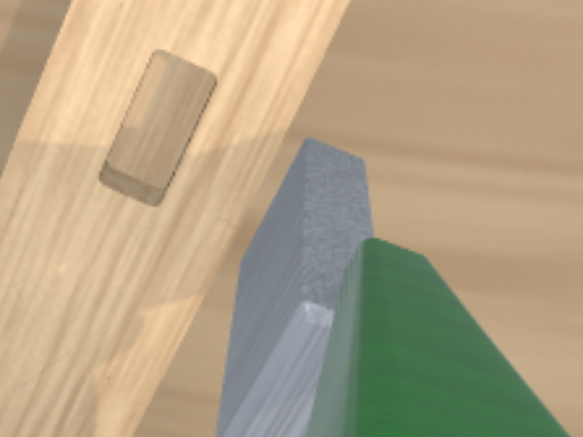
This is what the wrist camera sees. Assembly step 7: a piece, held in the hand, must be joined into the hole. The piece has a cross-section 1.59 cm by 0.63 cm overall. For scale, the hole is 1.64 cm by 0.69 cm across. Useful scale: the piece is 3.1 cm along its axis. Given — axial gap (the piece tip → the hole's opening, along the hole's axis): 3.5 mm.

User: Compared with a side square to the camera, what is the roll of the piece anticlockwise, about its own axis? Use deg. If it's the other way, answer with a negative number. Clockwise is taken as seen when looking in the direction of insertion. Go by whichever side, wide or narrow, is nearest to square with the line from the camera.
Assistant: -23

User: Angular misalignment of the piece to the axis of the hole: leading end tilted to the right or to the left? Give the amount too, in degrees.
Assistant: 0°

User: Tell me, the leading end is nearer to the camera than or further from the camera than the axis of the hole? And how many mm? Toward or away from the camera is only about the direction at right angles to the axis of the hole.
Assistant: 4 mm further

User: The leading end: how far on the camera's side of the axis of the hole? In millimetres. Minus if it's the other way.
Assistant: -4

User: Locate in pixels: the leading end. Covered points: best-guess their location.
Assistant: (301, 211)

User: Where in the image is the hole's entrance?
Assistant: (156, 130)

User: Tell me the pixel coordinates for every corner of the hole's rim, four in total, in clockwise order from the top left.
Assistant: (155, 46), (220, 75), (158, 209), (95, 181)

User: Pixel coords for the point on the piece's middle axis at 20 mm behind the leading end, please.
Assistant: (298, 320)

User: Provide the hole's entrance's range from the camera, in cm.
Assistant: 10.0 cm

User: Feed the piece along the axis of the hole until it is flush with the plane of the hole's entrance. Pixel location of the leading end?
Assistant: (302, 195)

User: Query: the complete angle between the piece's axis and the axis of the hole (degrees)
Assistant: 0
